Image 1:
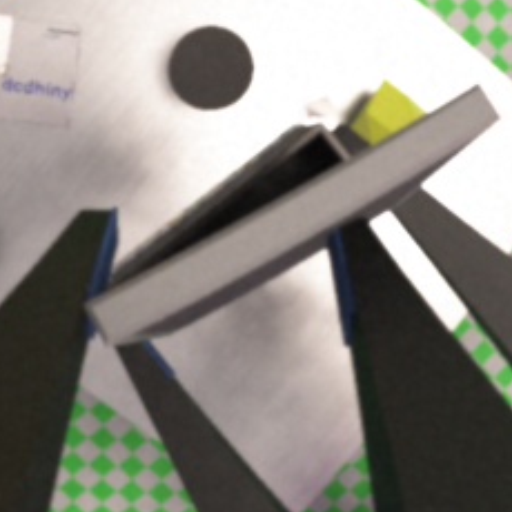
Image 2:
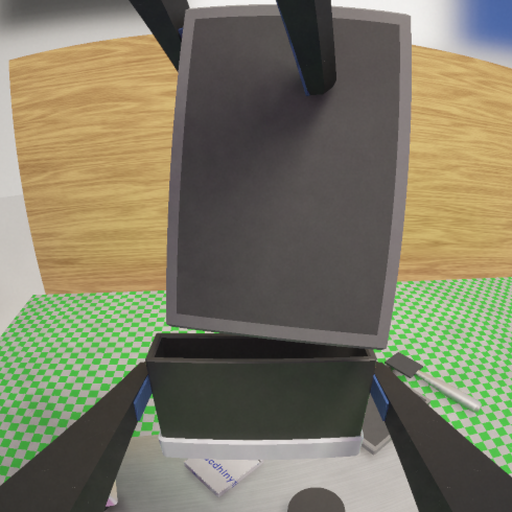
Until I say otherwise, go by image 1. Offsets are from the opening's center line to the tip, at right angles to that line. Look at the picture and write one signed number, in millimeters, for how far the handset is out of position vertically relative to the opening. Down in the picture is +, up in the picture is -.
+7 mm
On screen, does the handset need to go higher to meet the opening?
Yes
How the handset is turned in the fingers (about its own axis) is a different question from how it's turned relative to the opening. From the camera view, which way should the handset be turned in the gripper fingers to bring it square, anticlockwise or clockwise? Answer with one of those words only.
clockwise
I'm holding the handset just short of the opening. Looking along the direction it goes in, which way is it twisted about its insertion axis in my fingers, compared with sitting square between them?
Counterclockwise
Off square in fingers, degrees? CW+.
-31°
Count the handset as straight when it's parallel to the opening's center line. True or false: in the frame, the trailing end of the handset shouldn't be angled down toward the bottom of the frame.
False
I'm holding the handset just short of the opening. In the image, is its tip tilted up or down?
Down
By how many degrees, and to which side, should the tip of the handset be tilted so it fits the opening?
5° to the left
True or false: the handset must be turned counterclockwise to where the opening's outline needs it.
True
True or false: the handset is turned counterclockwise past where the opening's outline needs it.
False
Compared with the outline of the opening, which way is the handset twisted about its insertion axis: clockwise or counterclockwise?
It's twisted clockwise.
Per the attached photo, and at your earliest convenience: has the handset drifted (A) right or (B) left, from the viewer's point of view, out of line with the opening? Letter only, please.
A
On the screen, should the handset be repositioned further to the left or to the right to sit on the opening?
It should be repositioned further to the left.
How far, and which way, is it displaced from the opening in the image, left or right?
11 mm right
